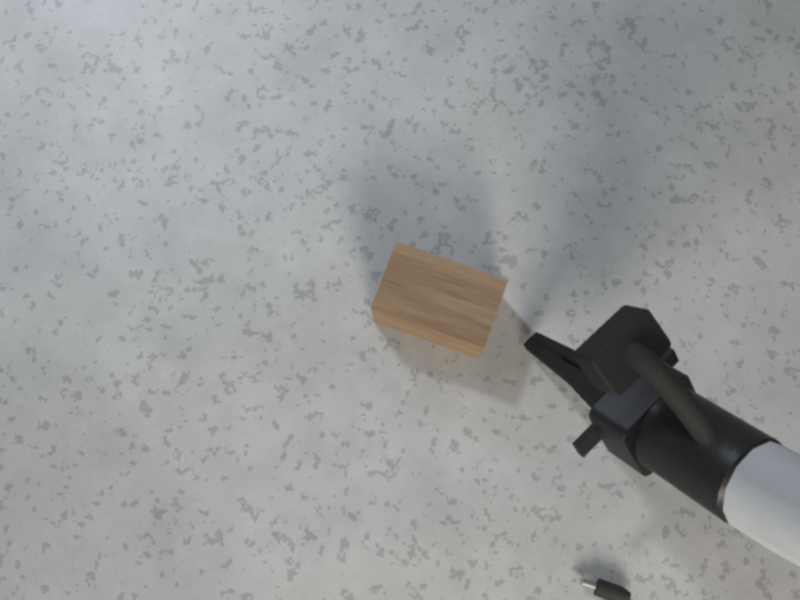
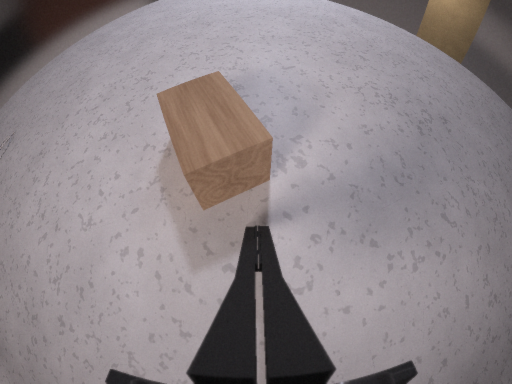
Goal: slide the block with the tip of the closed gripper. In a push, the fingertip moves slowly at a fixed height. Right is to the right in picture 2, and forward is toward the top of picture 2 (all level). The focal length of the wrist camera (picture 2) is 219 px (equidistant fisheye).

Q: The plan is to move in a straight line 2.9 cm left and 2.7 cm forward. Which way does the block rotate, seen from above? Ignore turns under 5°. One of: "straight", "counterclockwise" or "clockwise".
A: clockwise

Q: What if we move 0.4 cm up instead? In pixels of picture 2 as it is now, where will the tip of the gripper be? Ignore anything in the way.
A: [257, 227]
